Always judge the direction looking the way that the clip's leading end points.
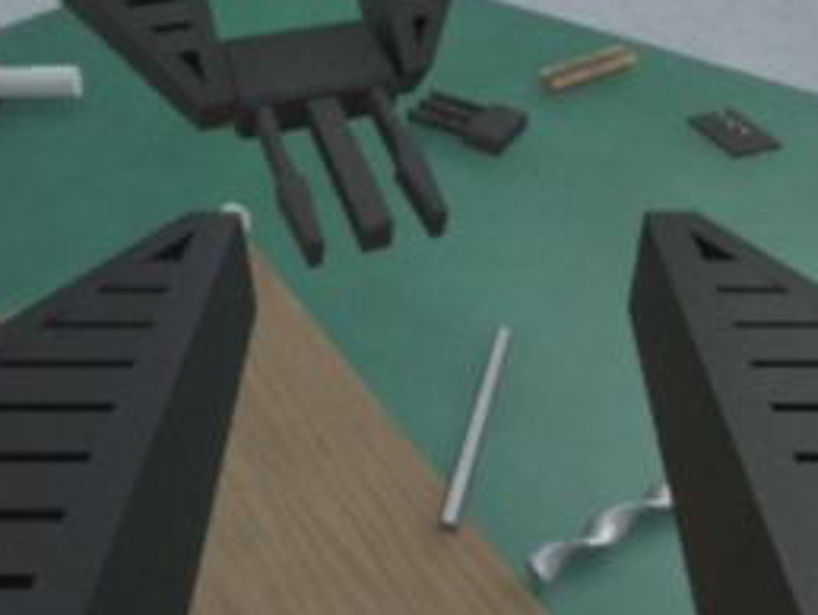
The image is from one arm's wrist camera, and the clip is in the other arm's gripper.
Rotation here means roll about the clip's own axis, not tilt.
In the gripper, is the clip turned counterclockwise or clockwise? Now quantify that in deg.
0.0°
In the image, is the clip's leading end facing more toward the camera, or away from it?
Toward
